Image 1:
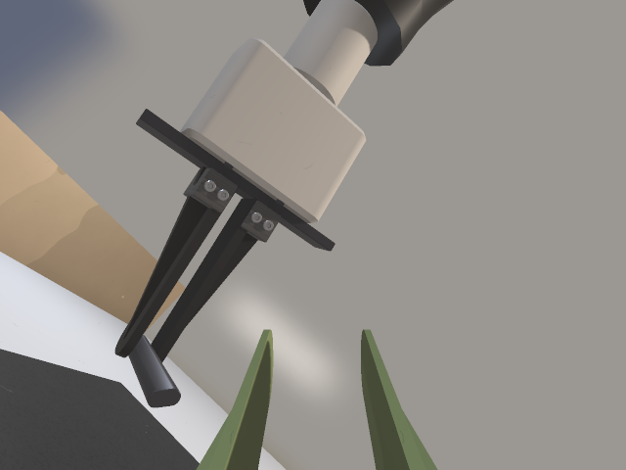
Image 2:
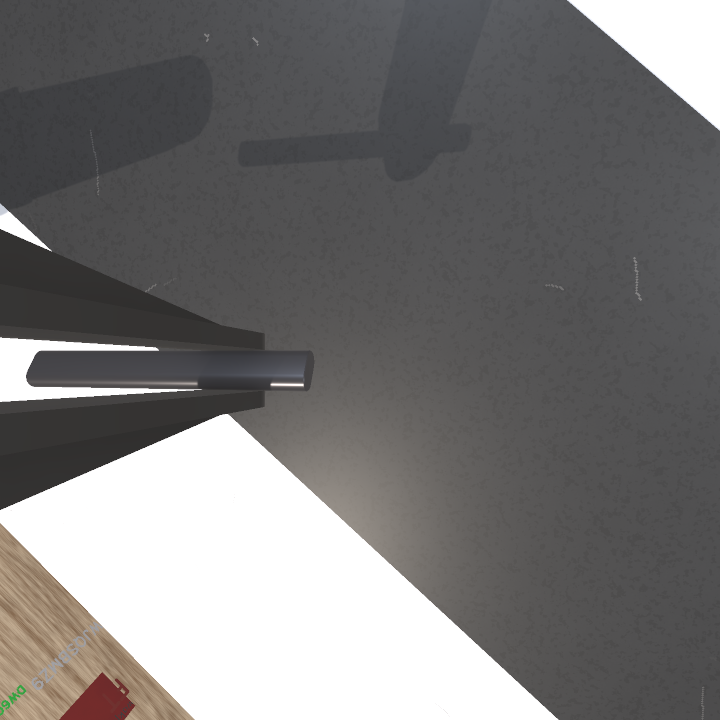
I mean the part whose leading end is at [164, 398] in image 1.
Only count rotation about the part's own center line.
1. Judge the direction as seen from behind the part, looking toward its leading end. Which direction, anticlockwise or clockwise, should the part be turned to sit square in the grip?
anticlockwise
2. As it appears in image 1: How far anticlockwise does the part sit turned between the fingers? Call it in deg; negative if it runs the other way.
+28
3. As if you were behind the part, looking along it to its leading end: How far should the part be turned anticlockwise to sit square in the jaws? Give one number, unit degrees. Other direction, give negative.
+28
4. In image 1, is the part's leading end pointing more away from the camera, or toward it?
toward
